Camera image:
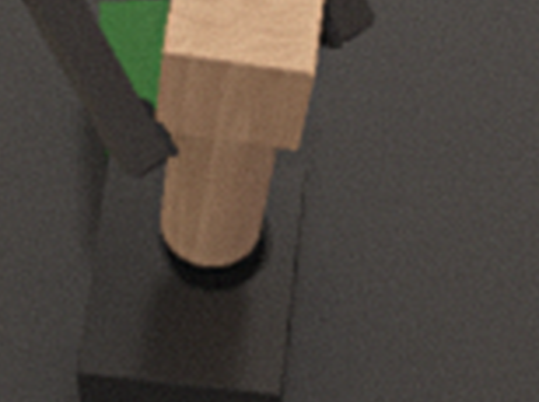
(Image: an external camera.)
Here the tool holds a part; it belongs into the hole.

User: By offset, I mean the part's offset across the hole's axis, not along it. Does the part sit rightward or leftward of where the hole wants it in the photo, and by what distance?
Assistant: Leftward, 2 mm

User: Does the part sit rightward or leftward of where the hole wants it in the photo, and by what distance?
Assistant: Leftward, 2 mm

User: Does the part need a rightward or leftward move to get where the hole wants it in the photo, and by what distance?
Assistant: Rightward, 2 mm

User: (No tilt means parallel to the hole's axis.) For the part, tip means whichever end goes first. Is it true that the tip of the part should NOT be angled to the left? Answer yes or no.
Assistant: yes

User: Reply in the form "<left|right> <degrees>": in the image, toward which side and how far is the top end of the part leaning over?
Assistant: right 5

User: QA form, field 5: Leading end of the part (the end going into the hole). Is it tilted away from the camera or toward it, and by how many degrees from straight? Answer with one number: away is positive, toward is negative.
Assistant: -4°

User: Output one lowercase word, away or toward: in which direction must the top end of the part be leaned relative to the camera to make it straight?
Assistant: toward

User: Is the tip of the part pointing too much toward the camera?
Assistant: Yes
